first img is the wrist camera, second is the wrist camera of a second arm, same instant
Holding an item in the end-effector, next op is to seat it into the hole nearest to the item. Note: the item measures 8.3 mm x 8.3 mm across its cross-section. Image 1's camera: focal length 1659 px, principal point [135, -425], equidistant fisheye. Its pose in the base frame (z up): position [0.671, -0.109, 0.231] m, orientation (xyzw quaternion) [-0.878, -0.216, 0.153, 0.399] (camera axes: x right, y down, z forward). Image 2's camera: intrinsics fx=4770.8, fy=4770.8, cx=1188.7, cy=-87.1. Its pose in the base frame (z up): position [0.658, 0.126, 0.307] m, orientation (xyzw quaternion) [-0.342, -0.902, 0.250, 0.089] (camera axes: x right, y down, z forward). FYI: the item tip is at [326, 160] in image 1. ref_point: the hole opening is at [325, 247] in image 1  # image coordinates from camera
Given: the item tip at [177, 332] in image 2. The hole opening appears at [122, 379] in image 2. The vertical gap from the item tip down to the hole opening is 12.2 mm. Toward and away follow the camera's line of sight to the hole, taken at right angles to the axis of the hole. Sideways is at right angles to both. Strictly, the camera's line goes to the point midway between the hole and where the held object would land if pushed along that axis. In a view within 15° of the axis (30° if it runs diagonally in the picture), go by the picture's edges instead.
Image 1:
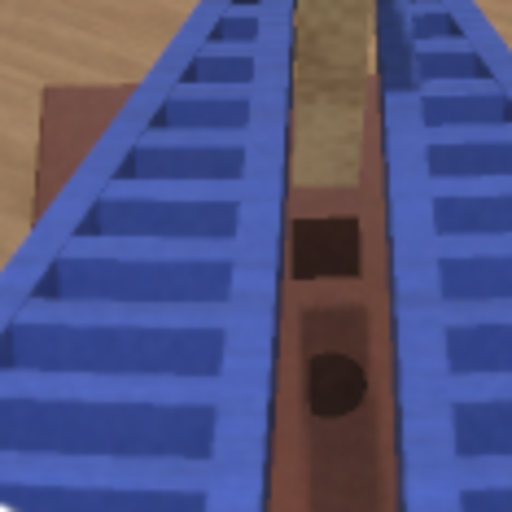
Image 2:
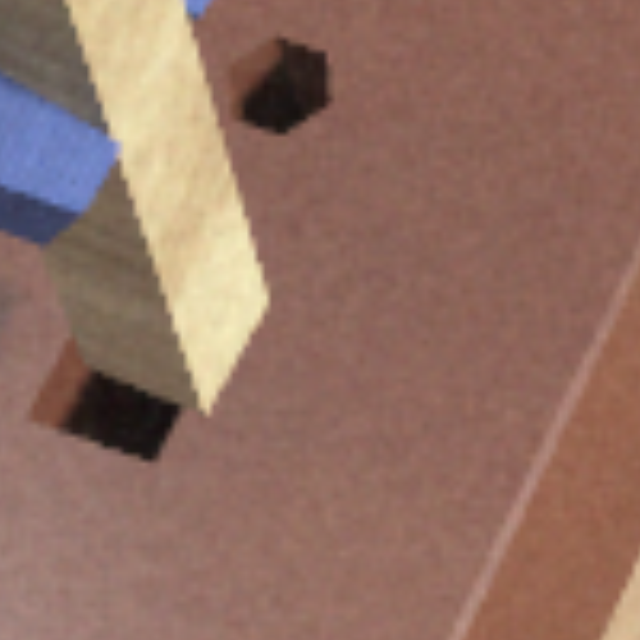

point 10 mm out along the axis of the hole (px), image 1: [325, 213]
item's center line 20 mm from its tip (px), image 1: [330, 64]
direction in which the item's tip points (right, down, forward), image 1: [0.06, 0.82, 0.56]
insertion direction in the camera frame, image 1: [0.10, 0.77, 0.63]
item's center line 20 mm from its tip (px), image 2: [133, 202]
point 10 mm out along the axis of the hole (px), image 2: [90, 310]
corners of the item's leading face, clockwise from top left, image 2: [149, 251], [268, 301], [205, 416], [84, 364]
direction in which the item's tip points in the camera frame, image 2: [-0.06, 0.45, 0.89]
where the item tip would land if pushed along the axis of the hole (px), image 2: [214, 416]
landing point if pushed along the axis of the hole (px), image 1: [326, 204]
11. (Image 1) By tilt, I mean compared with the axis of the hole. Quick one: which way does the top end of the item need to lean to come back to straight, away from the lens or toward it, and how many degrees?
Toward the lens, 5°
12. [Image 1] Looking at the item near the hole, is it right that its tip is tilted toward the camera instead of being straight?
Yes
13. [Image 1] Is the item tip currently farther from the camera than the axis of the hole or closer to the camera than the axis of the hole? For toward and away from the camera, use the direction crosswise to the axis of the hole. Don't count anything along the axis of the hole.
farther
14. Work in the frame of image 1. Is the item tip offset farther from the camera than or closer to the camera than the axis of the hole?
farther
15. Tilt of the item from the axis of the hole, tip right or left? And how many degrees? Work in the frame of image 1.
2 deg left
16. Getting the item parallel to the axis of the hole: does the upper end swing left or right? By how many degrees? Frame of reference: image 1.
2 deg left
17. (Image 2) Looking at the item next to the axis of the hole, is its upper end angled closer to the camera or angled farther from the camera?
closer
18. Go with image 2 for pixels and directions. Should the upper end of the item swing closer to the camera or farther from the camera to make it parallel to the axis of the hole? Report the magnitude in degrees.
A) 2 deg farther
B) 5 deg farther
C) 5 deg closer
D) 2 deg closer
B
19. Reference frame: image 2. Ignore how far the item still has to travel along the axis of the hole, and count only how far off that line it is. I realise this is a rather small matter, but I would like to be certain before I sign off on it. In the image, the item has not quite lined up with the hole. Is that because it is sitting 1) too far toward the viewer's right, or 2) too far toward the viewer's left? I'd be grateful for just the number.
1
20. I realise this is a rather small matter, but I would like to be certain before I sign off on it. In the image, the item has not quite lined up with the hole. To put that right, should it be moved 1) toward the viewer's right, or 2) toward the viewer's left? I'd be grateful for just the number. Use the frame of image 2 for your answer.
2
